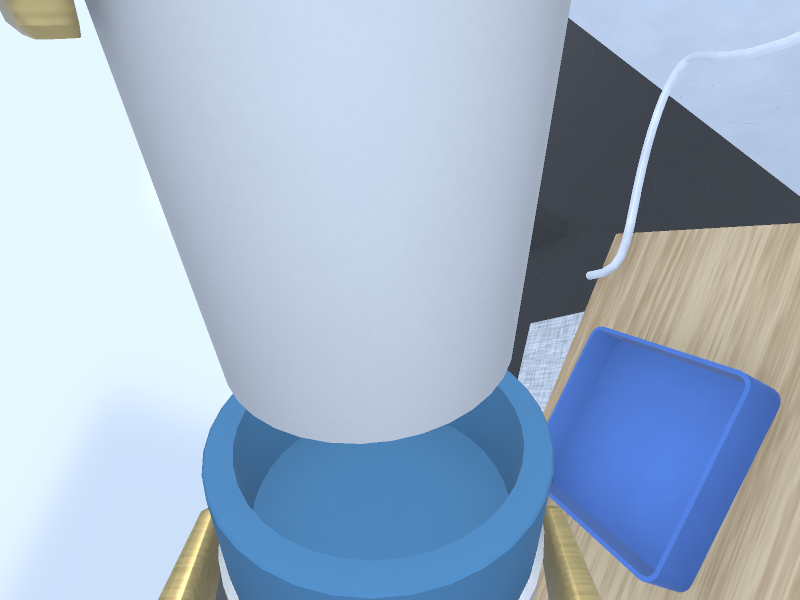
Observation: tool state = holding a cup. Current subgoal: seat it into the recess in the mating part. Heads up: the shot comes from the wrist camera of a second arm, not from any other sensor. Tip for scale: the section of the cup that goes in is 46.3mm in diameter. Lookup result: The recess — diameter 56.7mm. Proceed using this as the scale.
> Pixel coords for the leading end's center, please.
(368, 332)
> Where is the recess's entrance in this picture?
(379, 426)
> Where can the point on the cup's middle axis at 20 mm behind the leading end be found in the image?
(358, 221)
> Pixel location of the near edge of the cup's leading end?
(372, 442)
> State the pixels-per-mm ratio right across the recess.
5.0
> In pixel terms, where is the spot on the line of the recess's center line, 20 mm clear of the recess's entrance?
(376, 345)
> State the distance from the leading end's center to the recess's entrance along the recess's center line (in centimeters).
2.68 cm
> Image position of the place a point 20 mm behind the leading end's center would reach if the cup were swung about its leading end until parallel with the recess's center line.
(363, 218)
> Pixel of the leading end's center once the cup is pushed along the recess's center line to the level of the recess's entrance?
(374, 448)
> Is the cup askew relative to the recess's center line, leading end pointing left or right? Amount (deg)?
right, 2°
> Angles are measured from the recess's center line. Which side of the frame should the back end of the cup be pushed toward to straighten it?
Right
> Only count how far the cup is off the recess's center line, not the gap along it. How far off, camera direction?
5.7 mm too close to the camera.
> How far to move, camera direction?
5.7 mm away from the camera.
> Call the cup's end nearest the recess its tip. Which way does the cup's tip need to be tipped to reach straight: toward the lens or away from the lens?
Toward the lens, by 2°.
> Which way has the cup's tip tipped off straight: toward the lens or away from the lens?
Away from the lens, by 2°.
